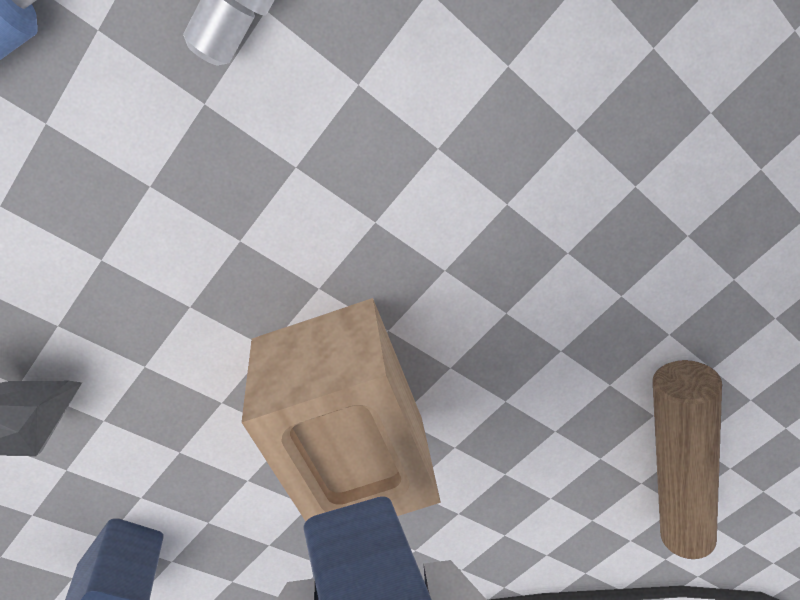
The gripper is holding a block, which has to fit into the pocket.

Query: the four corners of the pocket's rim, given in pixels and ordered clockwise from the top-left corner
(284, 433), (366, 407), (405, 490), (332, 513)

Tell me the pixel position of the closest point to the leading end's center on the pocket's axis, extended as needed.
(355, 553)

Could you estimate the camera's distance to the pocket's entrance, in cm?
16.8 cm

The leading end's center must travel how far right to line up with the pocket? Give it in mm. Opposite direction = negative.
0.2

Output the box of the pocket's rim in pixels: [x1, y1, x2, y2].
[284, 407, 405, 513]

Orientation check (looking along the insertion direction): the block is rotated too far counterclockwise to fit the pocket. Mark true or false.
False

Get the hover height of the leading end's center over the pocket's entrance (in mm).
26.7 mm

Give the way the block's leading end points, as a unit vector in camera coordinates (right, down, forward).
[-0.30, -0.44, 0.84]

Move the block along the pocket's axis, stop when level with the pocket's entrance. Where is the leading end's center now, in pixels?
(347, 465)

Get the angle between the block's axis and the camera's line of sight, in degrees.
51°

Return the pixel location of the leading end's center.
(354, 555)

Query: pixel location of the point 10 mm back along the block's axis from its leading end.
(365, 593)

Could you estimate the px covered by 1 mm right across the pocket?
3.9

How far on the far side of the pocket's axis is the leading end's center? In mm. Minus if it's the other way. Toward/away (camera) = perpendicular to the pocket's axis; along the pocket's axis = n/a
0.7

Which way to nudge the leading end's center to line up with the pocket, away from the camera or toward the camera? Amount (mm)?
toward, 0.7 mm

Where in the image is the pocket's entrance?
(348, 463)

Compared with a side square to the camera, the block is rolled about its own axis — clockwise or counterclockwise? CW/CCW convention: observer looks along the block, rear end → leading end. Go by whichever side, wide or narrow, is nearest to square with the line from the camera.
clockwise

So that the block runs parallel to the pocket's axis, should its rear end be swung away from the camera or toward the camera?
away

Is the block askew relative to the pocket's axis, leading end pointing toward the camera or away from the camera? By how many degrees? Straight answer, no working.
away, 5°

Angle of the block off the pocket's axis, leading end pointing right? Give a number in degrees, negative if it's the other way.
-10

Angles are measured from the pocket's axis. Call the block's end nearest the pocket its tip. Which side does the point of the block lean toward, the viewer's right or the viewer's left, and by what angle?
The viewer's left, 10°
